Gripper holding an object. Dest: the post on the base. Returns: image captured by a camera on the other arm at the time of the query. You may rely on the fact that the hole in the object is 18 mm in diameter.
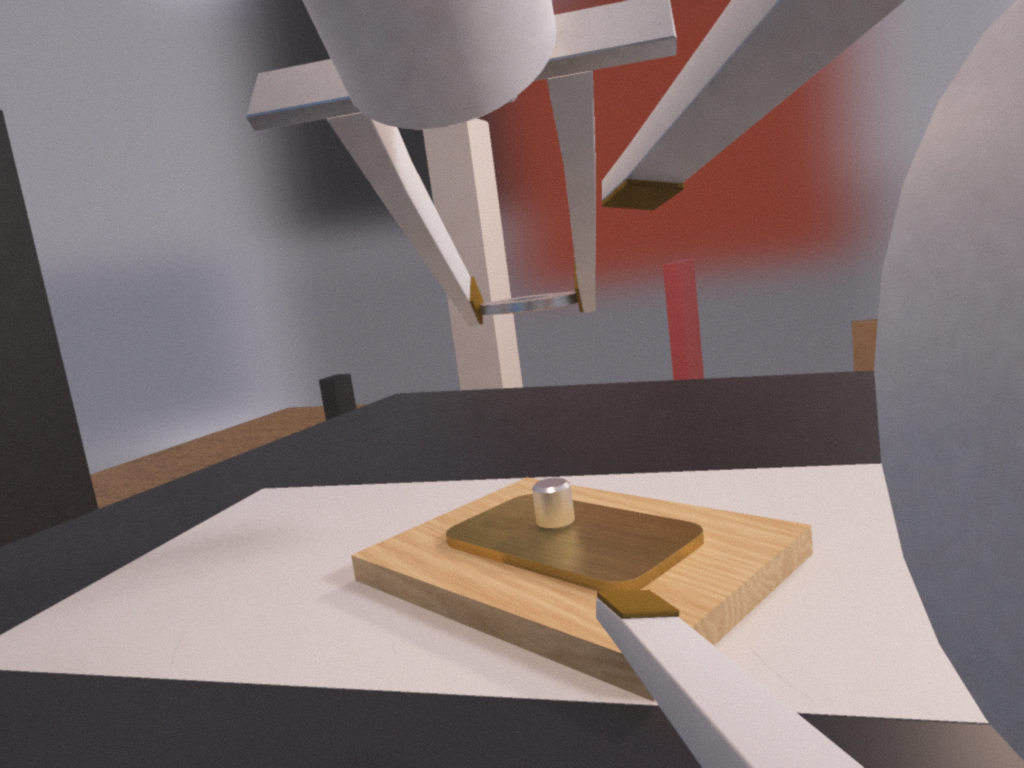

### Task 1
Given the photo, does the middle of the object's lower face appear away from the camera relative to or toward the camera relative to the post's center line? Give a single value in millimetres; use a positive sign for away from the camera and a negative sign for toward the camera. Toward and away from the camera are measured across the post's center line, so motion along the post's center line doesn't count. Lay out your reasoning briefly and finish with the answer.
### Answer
Bottom at [530, 307], post at [550, 482]
Gap along the axis ≈ 77.5 mm
Pushed straight on, it lands at [552, 479]
Its miss has a component of 2.8 px away from the camera
Scale that way ≈ 0.69 px/mm
Offset = 2.8 / 0.69 = 4.1 mm
Answer: +4.1

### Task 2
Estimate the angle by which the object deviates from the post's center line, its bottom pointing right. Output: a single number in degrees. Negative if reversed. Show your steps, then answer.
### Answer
Bottom at [530, 307]
10 mm back along its center line: [527, 284]
If it were straight, that would be at [527, 284]
The difference has a component of 0.0 px right
At about 2.34 px/mm, that's 0.0 / 2.34 = 0.0 mm
Its top leans asin(0.0 / 10) = 0° that way
Answer: 0
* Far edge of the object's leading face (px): [529, 304]
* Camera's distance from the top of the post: 31.6 cm
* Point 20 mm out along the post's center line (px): [545, 439]
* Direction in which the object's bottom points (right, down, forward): [0.13, 0.98, 0.17]
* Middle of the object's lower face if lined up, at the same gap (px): [528, 308]
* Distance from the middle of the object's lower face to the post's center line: 4.1 mm
